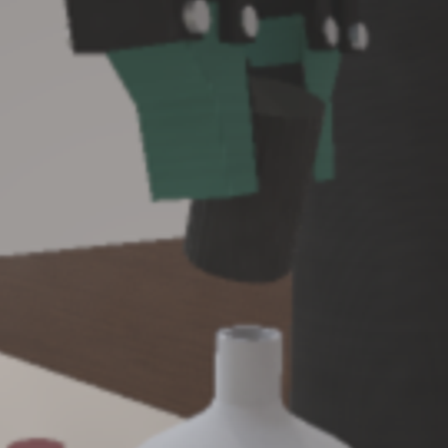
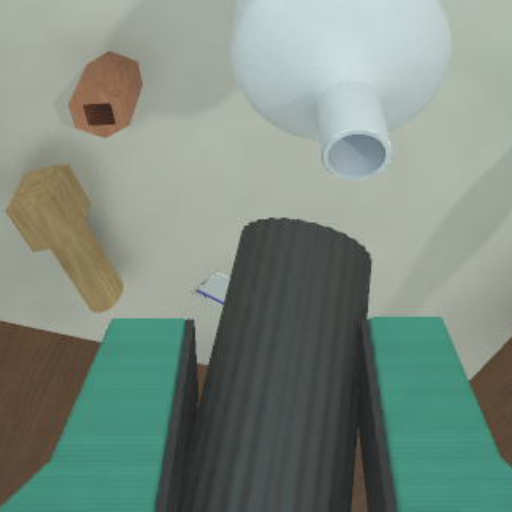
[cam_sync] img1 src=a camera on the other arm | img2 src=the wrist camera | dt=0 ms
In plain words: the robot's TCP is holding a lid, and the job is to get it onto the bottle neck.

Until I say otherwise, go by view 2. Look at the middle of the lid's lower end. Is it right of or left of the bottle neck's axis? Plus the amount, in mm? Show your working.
Leading end at (305, 248), bottle neck at (356, 155)
Gap along the axis ≈ 15.1 mm
Pushed straight on, it lands at (301, 163)
Its miss has a component of 55.7 px left
Scale that way ≈ 6.08 px/mm
Offset = 55.7 / 6.08 = 9.2 mm
Answer: Left, 9.2 mm

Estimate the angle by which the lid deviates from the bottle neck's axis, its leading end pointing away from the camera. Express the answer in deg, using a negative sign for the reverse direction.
-15

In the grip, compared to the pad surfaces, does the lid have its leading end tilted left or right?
Right

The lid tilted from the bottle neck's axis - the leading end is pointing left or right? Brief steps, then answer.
Leading end at (305, 248)
20 mm back along its center line: (275, 430)
If it were straight, that would be at (313, 416)
The difference has a component of 41.9 px left
At about 8.84 px/mm, that's 41.9 / 8.84 = 4.7 mm
Its tail end leans asin(4.7 / 20) = 14° that way, so its leading end points right
Answer: Right

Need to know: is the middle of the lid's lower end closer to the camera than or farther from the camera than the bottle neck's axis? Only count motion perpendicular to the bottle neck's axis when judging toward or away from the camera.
Farther

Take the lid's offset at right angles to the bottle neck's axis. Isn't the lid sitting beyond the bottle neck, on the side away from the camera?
Yes
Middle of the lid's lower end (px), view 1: (237, 256)
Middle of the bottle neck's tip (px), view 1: (249, 333)
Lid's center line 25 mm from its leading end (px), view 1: (264, 118)
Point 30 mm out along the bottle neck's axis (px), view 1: (253, 164)
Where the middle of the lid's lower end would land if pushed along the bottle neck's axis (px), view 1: (235, 344)
